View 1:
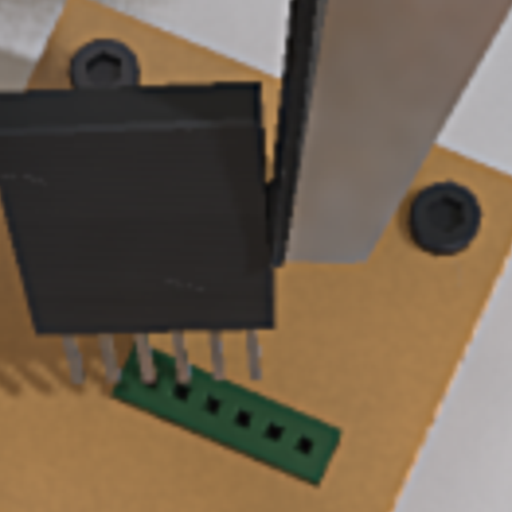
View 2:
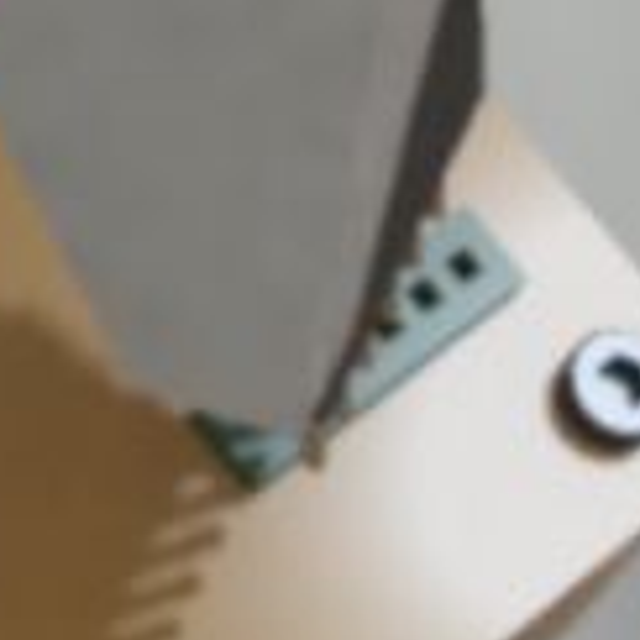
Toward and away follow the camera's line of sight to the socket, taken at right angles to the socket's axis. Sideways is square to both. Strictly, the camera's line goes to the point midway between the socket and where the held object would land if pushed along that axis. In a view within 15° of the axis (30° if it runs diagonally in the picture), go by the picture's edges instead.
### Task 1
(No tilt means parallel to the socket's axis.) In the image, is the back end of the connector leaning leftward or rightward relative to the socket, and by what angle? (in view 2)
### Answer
Leftward, 19.9°

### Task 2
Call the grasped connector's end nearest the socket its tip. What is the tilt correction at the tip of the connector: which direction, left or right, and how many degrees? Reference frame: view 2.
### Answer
Left, 19.9°

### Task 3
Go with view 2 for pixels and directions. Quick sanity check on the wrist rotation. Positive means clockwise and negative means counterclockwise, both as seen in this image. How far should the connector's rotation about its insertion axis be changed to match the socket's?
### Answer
23.4°

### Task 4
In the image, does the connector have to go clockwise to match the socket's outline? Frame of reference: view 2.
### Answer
Yes.

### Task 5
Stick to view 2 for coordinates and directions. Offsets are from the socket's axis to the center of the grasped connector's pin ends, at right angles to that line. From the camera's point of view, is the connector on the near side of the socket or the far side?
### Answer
The near side.

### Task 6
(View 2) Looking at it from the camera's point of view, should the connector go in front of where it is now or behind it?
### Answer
behind

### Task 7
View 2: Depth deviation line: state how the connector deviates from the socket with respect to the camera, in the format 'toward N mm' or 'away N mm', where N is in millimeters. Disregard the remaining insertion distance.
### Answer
toward 4.2 mm
